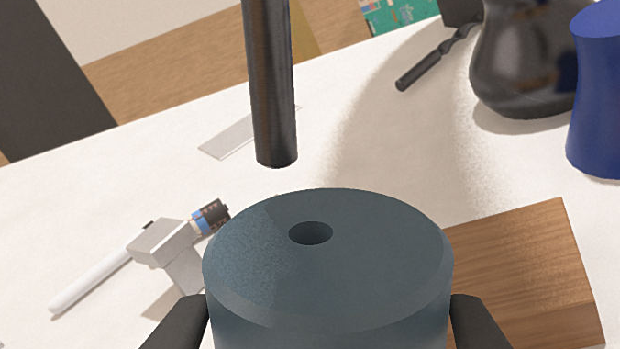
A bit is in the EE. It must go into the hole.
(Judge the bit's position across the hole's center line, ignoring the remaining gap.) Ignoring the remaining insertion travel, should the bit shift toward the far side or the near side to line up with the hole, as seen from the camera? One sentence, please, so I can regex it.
It should shift toward the near side.

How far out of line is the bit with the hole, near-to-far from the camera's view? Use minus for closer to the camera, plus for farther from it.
+14.3 mm

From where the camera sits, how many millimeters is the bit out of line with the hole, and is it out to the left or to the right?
5.9 mm, to the left

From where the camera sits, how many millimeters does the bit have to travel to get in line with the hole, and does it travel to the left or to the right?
5.9 mm, to the right
